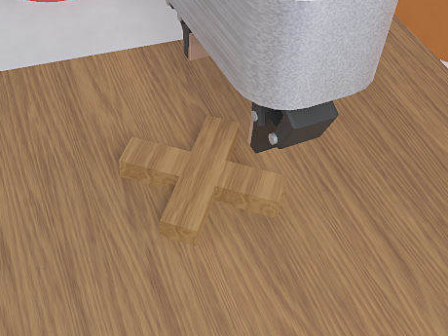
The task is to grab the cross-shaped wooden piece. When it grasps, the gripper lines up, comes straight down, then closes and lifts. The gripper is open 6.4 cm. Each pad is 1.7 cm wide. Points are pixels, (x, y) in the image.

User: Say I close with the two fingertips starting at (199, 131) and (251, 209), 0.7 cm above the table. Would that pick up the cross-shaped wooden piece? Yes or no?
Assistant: No
